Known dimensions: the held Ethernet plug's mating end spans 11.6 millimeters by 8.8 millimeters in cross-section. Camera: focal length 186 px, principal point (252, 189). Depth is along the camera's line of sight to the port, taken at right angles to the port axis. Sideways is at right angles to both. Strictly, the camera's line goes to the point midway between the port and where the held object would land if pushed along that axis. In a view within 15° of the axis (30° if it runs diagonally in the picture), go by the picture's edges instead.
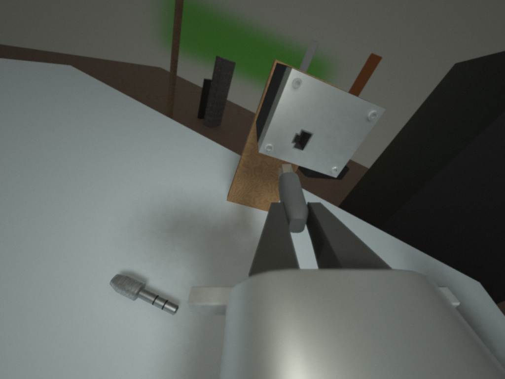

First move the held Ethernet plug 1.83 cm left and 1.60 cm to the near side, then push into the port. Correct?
Not yet. That move goes the wrong way. Tilt the held Ethernet plug's tail end 3° right, pivoting on its tip. Turn it 19° clockwise, as seen from its tail end. Shift the held Ethernet plug 1.83 cm right and 1.60 cm to the near side. Then slide it straight in.
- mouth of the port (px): (302, 141)
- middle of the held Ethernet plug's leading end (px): (285, 170)
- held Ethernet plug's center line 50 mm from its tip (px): (296, 221)
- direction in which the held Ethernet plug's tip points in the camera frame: [0.03, -0.61, 0.79]
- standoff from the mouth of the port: 0.04 cm
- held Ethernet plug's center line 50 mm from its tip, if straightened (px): (299, 219)
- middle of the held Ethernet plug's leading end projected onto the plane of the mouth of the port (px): (285, 170)
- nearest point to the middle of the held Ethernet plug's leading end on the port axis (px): (302, 141)
